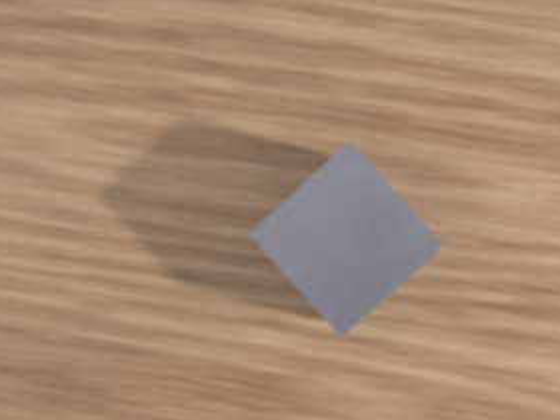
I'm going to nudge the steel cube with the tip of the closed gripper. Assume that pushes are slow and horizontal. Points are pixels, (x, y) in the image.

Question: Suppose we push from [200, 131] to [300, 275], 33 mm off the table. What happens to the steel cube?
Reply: It slides, and turns counterclockwise by about 40° (seen from above).
